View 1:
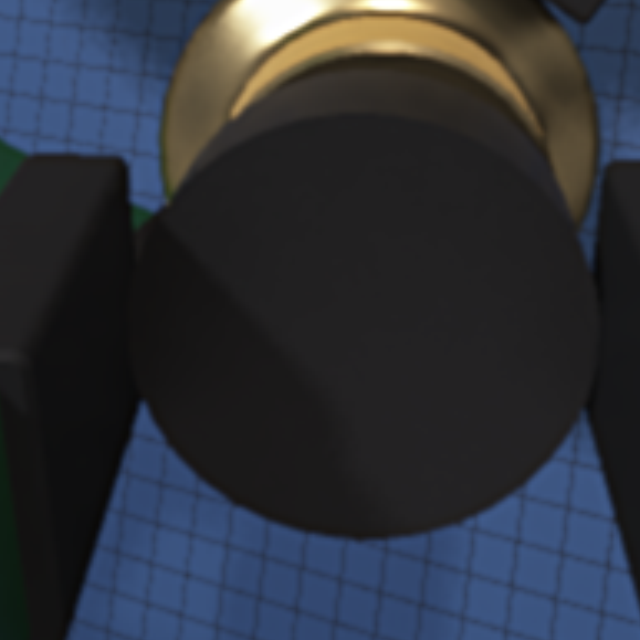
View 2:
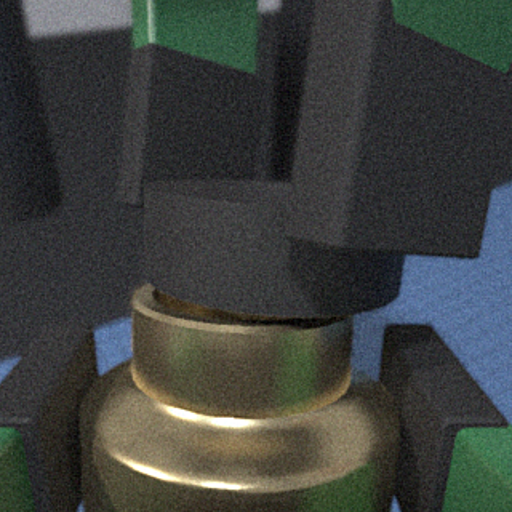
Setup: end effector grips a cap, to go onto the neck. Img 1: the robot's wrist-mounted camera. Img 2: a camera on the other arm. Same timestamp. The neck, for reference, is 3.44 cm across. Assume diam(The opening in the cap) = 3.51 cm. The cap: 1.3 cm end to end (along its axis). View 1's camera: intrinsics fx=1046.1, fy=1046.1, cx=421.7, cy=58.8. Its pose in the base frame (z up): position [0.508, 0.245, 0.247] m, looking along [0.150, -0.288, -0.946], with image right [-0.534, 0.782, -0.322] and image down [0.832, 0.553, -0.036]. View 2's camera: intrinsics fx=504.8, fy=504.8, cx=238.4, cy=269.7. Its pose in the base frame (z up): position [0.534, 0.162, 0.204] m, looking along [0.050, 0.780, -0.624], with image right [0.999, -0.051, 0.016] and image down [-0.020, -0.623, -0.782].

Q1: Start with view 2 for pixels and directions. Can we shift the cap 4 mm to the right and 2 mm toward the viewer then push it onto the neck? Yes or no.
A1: No. That move goes the wrong way. Tilt the cap's tail end 2 degrees away from the viewer, pivoting on its leading end. Shift the cap 4 mm to the left and 2 mm toward the viewer. Then push it straight on.
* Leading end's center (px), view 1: (371, 267)
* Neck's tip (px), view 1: (383, 215)
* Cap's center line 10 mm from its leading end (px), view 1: (365, 318)
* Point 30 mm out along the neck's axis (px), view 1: (386, 386)
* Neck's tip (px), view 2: (243, 293)
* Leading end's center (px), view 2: (270, 276)
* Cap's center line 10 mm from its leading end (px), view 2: (275, 213)
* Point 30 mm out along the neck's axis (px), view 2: (250, 90)
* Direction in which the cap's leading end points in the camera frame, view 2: [-0.06, 0.97, 0.24]
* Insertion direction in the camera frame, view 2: [-0.03, 0.98, 0.20]
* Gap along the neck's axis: 2 mm
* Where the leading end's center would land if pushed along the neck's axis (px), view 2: (269, 291)
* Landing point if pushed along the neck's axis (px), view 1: (371, 256)
